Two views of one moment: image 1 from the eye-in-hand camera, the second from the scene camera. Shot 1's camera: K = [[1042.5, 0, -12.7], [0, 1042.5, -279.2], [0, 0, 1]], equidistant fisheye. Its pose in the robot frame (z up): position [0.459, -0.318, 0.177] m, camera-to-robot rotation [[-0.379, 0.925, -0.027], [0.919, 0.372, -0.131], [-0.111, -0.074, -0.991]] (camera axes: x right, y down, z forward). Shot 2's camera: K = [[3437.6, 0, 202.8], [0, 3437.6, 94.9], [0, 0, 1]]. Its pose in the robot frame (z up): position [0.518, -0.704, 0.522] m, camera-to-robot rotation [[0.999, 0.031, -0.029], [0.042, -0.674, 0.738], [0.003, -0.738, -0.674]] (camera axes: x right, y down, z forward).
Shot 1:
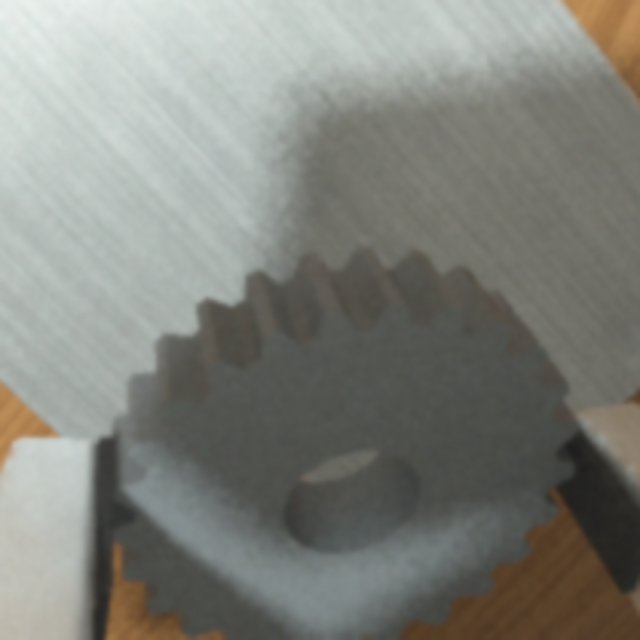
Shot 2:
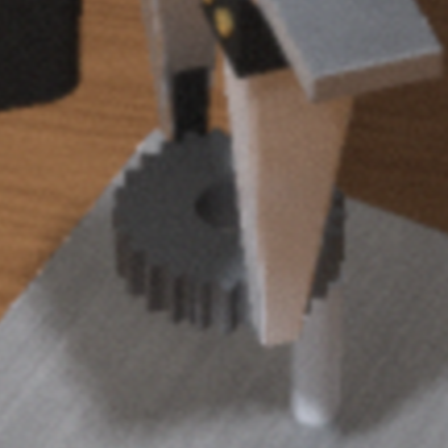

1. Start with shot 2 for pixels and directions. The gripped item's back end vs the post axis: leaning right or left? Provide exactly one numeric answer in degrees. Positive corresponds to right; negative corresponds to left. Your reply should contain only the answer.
0
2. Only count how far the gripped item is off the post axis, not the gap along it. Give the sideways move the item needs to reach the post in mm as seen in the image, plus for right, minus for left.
+16.3 mm
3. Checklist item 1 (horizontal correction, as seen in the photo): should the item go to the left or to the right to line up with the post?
Right
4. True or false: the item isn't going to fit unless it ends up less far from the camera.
False
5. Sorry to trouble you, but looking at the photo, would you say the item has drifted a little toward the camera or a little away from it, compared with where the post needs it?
toward
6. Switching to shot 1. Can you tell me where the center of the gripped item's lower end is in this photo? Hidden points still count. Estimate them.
(329, 434)
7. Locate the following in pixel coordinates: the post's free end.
(272, 510)
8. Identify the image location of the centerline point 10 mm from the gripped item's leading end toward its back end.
(350, 495)
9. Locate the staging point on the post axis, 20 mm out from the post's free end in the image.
(298, 633)
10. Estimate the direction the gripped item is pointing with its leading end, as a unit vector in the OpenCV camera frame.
[0.11, 0.07, 0.99]
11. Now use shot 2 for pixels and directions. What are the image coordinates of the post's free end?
(319, 274)
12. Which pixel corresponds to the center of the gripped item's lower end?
(228, 252)
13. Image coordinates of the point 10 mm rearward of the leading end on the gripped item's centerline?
(229, 211)
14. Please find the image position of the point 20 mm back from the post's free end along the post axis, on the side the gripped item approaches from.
(322, 194)
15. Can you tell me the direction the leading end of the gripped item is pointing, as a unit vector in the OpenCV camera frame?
[0.00, 0.74, 0.67]
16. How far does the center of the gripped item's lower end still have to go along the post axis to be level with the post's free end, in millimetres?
8.9 mm
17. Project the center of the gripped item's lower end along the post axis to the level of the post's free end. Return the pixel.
(228, 287)
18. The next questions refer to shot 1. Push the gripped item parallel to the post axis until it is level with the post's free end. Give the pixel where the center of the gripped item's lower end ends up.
(314, 387)
